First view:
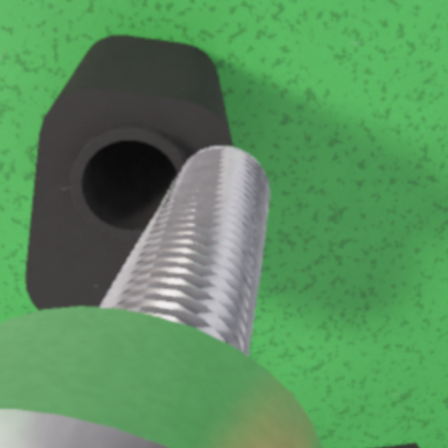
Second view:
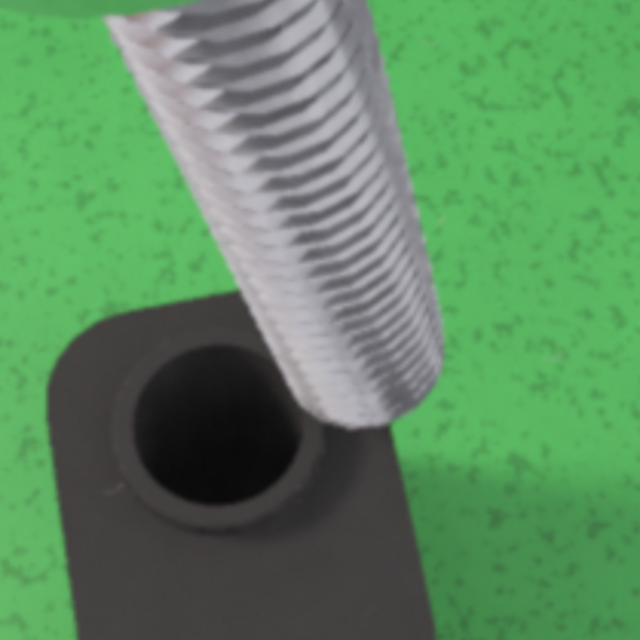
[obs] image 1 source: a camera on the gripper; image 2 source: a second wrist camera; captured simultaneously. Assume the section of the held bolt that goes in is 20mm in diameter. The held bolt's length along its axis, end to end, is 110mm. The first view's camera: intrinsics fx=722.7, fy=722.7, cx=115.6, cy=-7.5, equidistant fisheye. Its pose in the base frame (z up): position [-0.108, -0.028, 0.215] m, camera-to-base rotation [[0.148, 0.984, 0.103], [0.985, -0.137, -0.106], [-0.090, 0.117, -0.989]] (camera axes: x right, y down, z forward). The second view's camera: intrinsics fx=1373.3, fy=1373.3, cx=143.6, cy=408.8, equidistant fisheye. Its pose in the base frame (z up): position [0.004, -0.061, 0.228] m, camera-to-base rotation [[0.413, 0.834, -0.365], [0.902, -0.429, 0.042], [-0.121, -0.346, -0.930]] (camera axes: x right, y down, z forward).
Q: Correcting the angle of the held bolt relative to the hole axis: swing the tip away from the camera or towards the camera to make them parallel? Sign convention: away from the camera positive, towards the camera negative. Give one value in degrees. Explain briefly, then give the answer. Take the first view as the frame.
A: If it were straight, the held bolt would be seen about 23° from end-on
It's seen about 19° from end-on
Its back end leans 23 - 19 = 4° towards the camera, so its tip points away from the camera
So: -4
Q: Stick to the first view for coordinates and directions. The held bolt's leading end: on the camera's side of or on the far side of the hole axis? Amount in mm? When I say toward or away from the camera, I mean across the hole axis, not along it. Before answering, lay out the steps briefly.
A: The first view: tip at (222,189), hole at (130,186)
The second view: tip at (366,355), hole at (217,423)
Let g be the gap along the axis, d the offset away from the first view's camera, and s the offset to the right in the first view
s ≈ 19.5 mm
In the first view it looks -2.6 mm out along the axis: 0.38 g + 0.91 d - 0.15 s = -2.6
In the second view it looks 4.4 mm out along the axis: 0.34 g - 0.93 d + 0.09 s = 4.4
Solving: g = 4.1 mm, d = -1.3 mm
So: 1.3 mm to the camera's side
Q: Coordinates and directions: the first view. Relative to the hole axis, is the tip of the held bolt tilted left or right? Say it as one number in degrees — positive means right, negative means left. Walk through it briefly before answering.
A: Tip at (222,189)
50 mm back along its center line: (187,293)
If it were straight, that would be at (239,318)
The difference has a component of 53.1 px left
At about 7.0 px/mm, that's 53.1 / 7.0 = 7.6 mm
Its back end leans asin(7.6 / 50) = 9° that way, so its tip points right
So: 9
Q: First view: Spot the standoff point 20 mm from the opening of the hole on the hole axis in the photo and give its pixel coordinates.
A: (122,225)
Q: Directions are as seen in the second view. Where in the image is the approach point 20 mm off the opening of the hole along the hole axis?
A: (204,361)
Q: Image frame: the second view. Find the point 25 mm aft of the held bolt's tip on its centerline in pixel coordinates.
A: (332,259)
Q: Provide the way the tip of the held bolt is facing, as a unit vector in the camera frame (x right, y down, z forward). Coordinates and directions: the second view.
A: [0.28, 0.36, 0.89]
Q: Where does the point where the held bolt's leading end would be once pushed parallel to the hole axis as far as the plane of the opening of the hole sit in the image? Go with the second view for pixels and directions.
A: (365,367)
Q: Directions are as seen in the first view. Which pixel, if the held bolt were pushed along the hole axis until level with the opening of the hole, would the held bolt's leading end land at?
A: (221,182)
